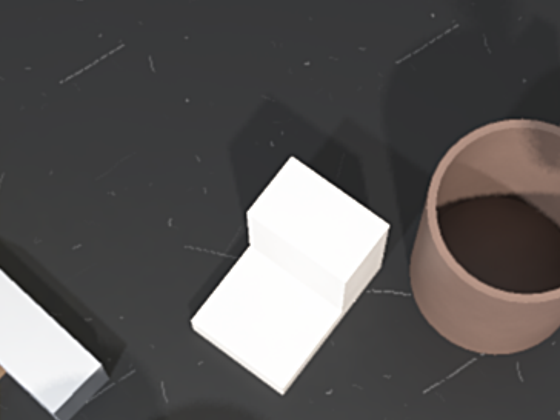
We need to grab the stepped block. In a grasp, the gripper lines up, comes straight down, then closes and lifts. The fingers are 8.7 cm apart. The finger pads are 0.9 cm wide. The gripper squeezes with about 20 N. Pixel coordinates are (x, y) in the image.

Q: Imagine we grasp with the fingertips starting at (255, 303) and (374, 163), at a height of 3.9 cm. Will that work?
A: Yes.
